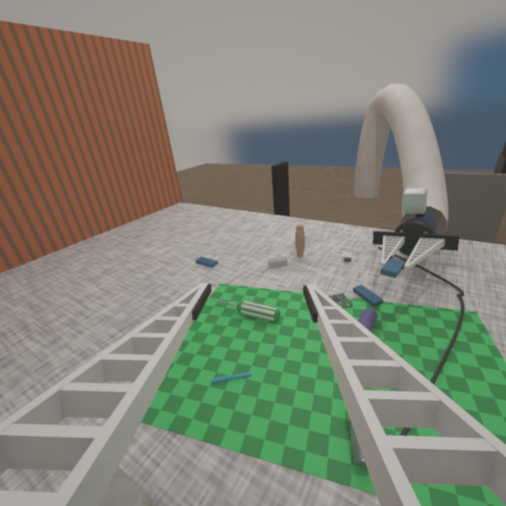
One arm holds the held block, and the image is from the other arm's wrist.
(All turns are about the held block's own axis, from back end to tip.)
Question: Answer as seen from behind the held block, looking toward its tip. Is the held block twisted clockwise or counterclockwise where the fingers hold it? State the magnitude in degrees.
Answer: Counterclockwise, 7°
